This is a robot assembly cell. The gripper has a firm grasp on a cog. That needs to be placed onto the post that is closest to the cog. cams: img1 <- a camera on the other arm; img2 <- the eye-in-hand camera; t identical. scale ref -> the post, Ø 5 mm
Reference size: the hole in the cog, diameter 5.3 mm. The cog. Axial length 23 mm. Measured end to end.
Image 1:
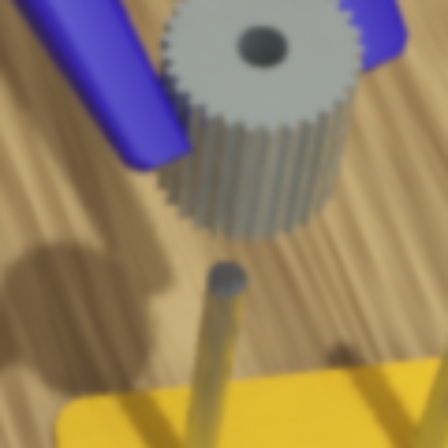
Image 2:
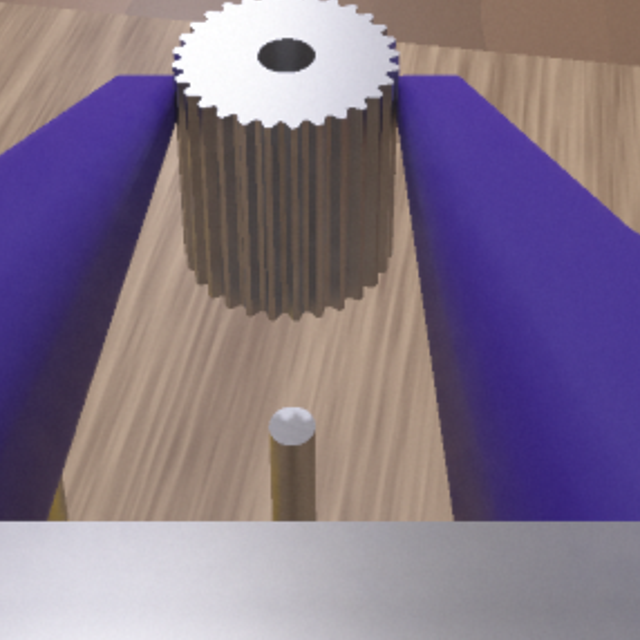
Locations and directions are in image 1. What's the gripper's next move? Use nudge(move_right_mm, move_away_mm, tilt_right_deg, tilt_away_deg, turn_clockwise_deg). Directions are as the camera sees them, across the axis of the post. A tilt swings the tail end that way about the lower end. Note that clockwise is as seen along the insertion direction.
nudge(0.1, 0.0, 0, 0, 0)
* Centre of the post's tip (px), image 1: x=227, y=278
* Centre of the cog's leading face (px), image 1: x=245, y=163
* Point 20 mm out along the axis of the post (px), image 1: x=240, y=194
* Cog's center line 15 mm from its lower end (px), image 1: x=256, y=88
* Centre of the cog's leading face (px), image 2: x=289, y=240
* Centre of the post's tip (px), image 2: x=292, y=425
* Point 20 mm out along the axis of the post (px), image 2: x=289, y=290
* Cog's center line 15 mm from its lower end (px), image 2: x=287, y=121
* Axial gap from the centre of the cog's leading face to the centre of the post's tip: 26.7 mm
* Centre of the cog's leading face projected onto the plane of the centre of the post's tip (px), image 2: x=292, y=426
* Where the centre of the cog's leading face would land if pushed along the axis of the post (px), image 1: x=226, y=278
